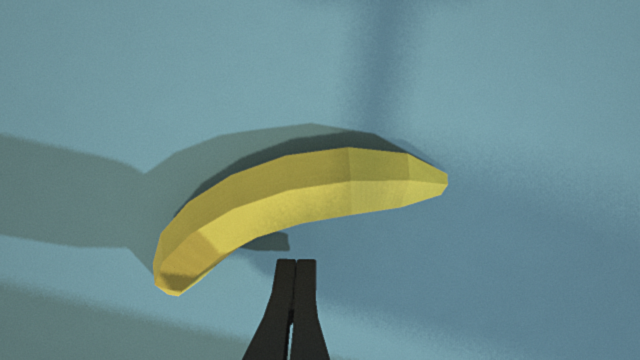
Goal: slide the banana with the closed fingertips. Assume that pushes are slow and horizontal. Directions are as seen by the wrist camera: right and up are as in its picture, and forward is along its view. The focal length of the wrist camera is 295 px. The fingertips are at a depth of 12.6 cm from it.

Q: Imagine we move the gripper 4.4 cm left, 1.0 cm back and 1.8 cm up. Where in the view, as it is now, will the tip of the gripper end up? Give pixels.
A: [182, 227]

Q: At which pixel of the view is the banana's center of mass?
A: [262, 215]

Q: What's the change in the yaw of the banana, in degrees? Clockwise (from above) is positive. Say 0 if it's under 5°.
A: 26

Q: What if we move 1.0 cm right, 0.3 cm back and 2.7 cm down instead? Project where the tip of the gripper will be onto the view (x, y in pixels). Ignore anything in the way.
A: [320, 333]

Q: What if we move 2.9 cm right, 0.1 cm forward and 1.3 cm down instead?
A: [365, 296]

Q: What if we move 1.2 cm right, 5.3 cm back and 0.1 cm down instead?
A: [330, 332]

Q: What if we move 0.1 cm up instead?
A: [297, 263]
